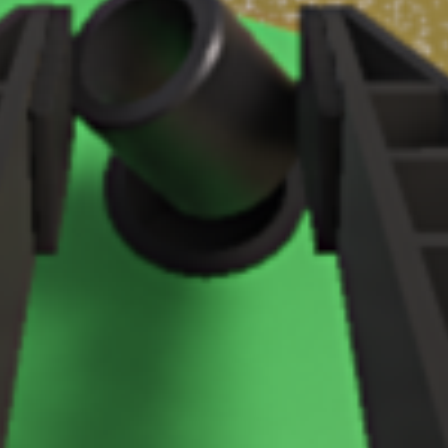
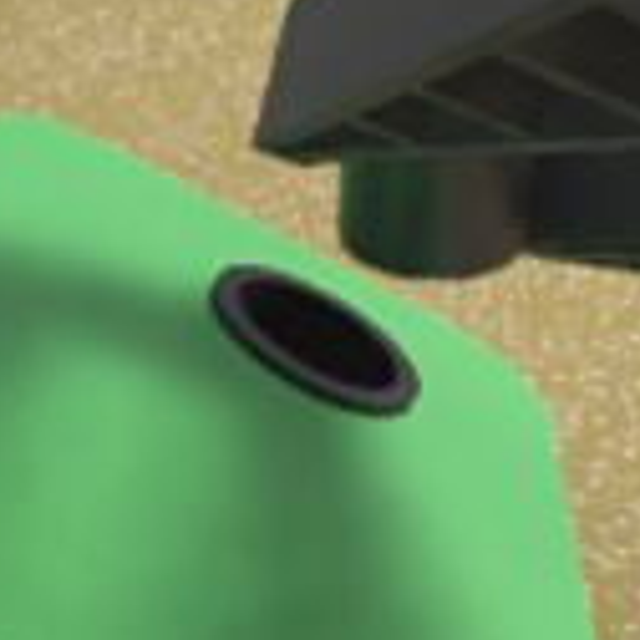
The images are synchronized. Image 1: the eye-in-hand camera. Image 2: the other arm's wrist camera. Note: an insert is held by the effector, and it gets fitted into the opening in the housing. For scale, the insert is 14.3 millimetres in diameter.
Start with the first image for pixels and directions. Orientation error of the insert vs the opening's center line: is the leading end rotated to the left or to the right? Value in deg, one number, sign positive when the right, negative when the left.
30
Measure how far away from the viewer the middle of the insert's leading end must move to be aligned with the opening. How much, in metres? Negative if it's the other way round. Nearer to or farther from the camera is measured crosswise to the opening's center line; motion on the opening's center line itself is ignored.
0.003
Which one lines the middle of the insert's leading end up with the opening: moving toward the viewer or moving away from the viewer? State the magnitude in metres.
0.003 m away
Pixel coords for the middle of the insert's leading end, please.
[230, 138]
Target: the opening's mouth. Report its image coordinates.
[206, 181]
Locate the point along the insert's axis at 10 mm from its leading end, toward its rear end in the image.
[168, 77]
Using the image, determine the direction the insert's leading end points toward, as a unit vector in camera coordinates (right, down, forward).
[0.48, 0.60, 0.64]
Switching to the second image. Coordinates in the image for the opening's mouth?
[319, 332]
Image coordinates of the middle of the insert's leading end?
[431, 232]
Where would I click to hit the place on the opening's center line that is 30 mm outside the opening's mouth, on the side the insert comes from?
[518, 5]
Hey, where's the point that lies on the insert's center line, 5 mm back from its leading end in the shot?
[433, 174]
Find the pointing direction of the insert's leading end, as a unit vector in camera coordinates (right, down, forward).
[0.01, 0.86, 0.51]
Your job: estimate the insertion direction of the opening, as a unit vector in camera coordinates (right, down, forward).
[-0.48, 0.81, 0.34]
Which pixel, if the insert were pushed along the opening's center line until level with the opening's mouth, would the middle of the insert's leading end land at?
[351, 362]
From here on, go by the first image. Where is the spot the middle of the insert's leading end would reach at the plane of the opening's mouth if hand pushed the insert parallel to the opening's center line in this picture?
[227, 212]
